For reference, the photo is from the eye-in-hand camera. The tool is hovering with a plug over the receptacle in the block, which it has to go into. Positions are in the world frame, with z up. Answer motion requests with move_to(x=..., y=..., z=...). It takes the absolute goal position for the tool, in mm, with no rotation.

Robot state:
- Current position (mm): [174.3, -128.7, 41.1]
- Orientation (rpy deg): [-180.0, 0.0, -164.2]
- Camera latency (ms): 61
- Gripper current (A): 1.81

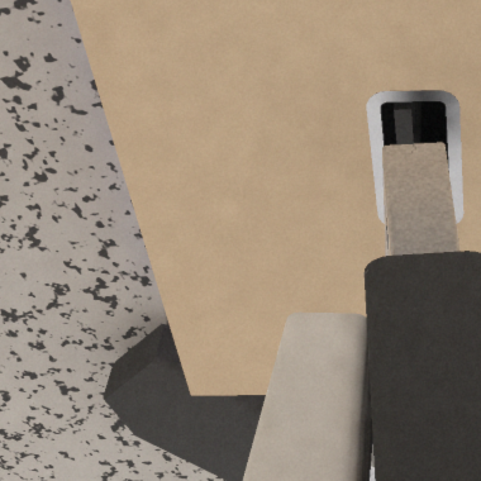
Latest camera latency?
61 ms

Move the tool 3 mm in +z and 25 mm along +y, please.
move_to(x=174.3, y=-103.7, z=44.1)

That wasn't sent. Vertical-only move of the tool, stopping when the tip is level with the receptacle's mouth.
move_to(x=174.3, y=-128.7, z=34.8)
